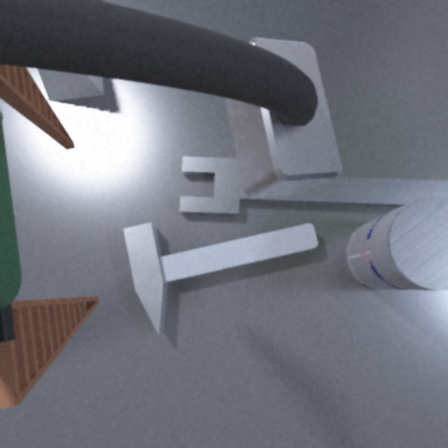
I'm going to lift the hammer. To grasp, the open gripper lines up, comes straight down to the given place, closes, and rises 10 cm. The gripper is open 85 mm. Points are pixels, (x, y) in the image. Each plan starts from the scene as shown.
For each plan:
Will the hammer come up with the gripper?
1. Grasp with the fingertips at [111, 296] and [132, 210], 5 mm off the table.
No
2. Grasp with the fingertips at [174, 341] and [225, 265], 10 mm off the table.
No
